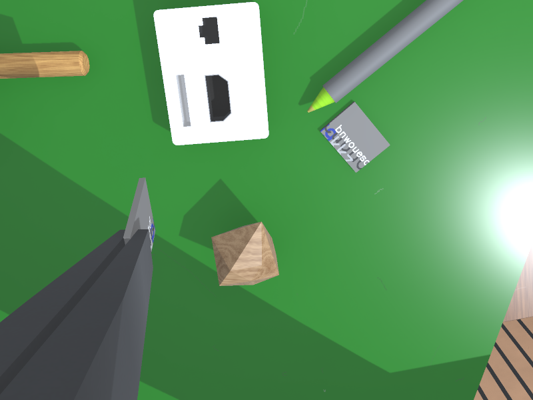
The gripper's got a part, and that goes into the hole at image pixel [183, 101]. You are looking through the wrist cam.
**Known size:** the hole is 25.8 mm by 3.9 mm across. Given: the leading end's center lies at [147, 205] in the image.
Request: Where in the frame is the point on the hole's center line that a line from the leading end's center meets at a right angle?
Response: [147, 139]
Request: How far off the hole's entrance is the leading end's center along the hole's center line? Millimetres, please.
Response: Unclear from nearly end-on: about 64 to 90 mm. A look from the side would settle it.
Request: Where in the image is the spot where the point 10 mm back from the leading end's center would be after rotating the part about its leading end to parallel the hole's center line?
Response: [141, 215]
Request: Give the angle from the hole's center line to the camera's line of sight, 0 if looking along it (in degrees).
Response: 13 degrees
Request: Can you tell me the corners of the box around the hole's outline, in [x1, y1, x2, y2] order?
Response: [176, 74, 190, 126]
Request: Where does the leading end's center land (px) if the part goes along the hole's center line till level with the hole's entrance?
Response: [182, 147]
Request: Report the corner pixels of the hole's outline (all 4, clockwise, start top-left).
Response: [176, 75], [183, 74], [190, 126], [183, 126]
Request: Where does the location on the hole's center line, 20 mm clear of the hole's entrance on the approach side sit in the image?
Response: [177, 108]
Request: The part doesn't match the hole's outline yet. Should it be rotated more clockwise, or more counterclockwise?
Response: It should be rotated more counterclockwise.
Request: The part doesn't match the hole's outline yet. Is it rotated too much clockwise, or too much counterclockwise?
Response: It's rotated too much clockwise.
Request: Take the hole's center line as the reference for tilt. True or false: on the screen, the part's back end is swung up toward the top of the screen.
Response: False
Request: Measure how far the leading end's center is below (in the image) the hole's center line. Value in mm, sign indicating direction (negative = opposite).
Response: 24.1
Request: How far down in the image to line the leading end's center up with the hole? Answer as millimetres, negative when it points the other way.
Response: -24.1
